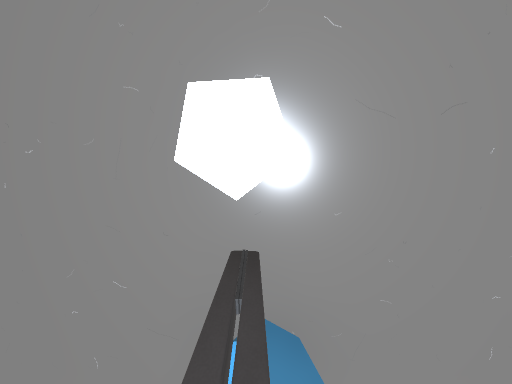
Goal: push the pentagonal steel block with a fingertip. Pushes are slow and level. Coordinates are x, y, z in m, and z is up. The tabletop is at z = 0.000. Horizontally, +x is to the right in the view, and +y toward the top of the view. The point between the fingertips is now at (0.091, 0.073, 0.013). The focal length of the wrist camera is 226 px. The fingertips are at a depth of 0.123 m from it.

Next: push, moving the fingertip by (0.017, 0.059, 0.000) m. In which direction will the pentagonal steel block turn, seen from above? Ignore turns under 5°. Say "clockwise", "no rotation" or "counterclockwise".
counterclockwise
